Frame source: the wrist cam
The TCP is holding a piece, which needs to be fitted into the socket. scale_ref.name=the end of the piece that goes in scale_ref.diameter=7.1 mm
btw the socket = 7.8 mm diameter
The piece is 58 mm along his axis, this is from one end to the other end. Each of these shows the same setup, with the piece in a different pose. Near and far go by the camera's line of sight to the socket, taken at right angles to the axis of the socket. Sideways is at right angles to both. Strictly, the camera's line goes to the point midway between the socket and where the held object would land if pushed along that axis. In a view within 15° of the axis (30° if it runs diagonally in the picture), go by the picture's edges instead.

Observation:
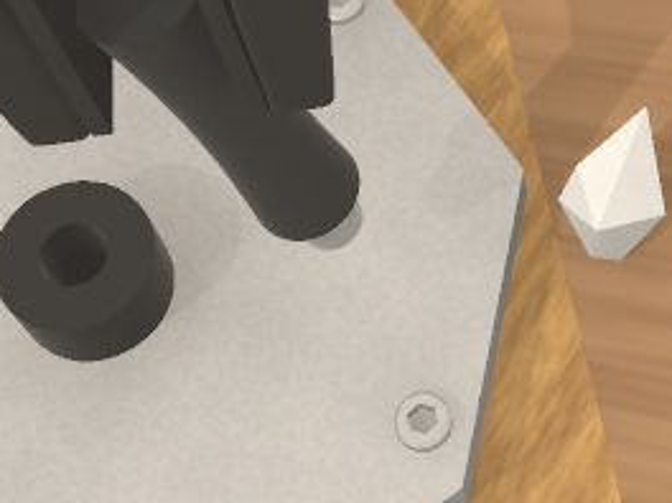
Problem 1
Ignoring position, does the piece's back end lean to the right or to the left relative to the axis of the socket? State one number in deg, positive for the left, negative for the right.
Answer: 8

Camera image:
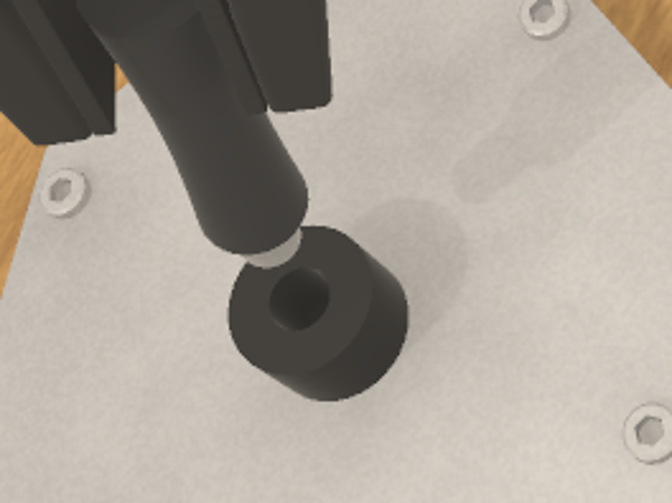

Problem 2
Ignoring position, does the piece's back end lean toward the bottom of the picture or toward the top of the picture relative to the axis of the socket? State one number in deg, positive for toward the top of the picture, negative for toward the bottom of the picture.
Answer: 11

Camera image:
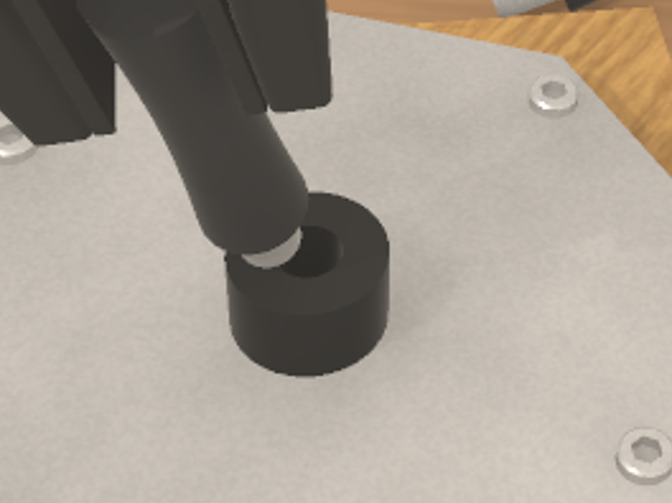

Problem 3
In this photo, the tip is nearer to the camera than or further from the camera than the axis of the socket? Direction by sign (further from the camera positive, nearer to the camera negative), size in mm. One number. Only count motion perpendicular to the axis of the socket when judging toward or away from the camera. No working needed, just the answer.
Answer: 0.9

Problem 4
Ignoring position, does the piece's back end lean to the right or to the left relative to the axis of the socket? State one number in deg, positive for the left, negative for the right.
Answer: 9
